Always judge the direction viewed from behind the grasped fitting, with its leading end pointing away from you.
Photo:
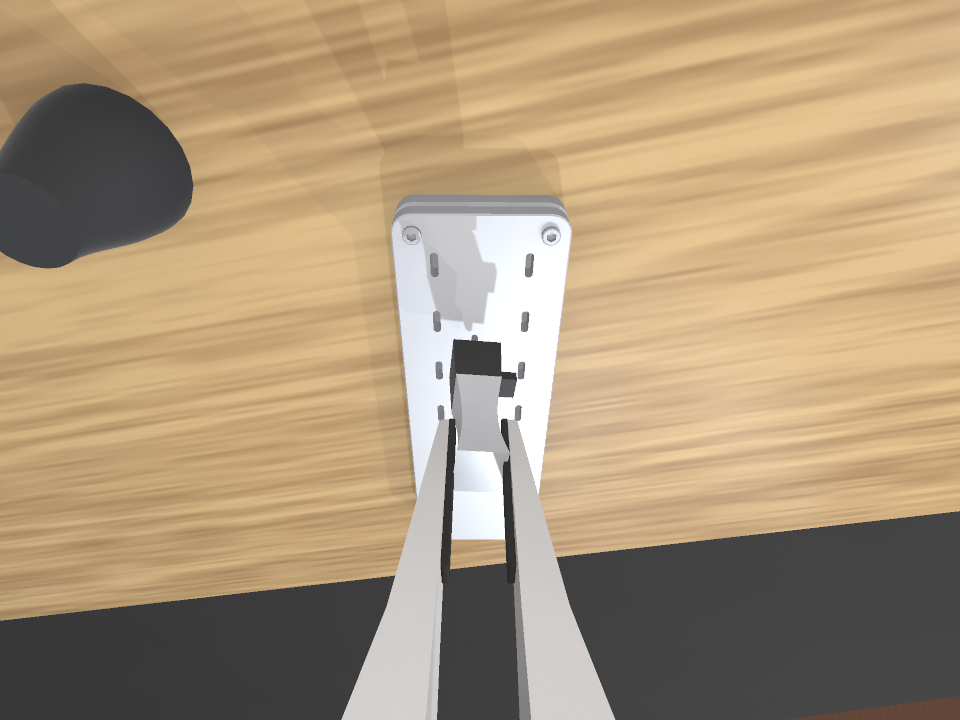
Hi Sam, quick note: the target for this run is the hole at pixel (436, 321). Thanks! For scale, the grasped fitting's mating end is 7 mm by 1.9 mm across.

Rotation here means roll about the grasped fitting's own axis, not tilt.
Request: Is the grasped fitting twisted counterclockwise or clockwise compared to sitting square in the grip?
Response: clockwise
